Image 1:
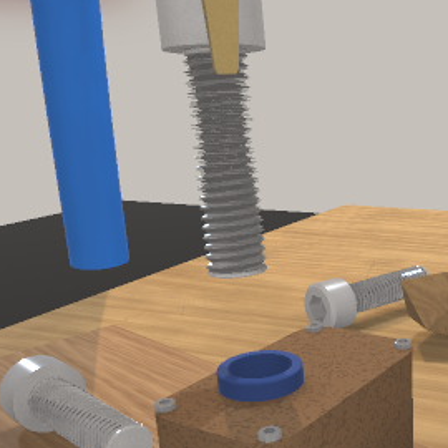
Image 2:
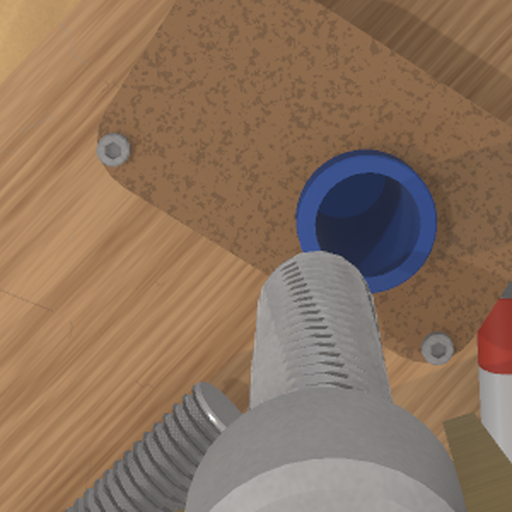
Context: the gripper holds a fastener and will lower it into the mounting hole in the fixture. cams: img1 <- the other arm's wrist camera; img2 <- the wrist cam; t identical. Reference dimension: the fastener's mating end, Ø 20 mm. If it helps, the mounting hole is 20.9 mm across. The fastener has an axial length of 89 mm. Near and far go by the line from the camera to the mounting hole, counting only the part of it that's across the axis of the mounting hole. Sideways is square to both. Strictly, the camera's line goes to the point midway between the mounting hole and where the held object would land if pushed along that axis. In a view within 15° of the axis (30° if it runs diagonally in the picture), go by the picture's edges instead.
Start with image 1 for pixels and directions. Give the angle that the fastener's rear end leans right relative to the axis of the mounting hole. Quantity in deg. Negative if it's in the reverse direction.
-0.8
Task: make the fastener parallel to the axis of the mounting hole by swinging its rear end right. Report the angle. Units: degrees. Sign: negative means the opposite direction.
0.8
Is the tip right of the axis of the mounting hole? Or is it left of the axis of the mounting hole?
Left
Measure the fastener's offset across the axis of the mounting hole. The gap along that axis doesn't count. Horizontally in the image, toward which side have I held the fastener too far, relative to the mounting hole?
The left.
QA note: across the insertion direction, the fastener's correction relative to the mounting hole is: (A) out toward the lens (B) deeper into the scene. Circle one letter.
A
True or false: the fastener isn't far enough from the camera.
False
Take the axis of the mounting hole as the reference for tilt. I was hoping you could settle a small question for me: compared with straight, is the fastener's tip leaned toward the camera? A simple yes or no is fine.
Yes
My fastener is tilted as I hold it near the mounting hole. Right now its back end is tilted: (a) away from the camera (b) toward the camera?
a
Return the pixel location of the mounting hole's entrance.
(260, 365)
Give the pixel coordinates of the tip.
(237, 272)
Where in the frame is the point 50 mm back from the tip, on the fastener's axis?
(221, 117)
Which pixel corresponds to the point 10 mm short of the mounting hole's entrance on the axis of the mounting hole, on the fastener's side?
(257, 336)
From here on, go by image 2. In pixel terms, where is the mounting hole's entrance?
(368, 225)
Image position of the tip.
(315, 305)
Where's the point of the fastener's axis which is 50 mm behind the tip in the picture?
(322, 439)
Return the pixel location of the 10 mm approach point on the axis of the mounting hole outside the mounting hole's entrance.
(374, 238)
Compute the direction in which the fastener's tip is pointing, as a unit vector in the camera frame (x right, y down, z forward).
[-0.03, -0.09, 1.00]
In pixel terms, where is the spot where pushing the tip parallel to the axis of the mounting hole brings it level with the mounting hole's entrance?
(304, 260)
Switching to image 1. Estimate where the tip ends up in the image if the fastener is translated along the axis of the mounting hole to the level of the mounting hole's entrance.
(244, 352)
